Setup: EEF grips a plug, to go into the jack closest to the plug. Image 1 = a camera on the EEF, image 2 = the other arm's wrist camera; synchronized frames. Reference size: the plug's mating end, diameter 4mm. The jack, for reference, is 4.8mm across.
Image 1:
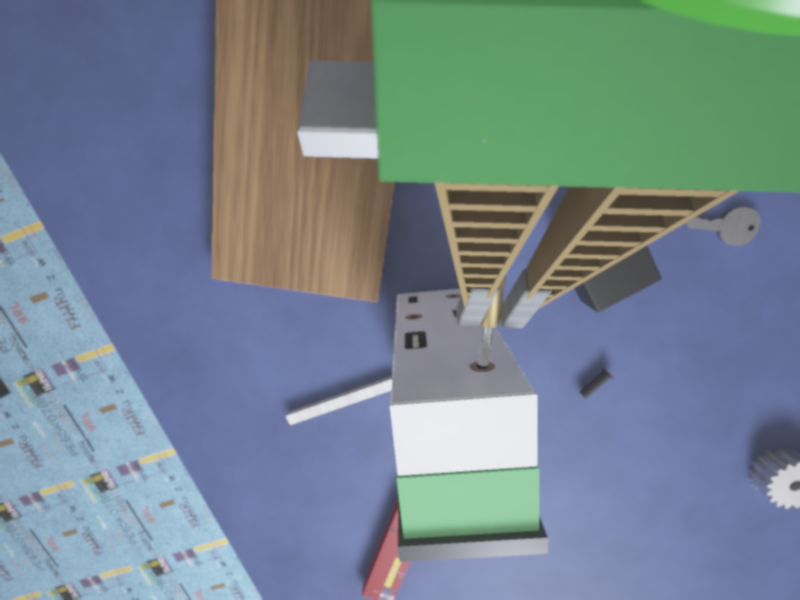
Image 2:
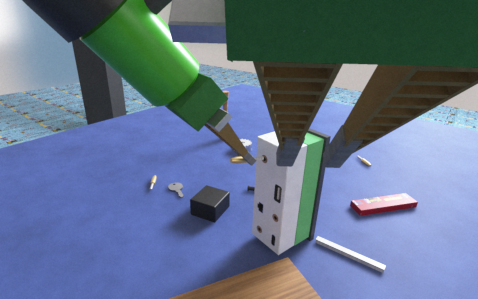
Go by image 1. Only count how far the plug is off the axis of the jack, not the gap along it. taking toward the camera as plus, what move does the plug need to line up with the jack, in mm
-2 mm
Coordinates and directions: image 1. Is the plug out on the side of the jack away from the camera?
No
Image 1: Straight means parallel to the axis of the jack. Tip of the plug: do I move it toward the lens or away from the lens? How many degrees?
Toward the lens, 8°
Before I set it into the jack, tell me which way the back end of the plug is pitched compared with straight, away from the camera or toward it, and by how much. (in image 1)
Toward the camera by 8°
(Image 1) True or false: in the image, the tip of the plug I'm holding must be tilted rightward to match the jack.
True
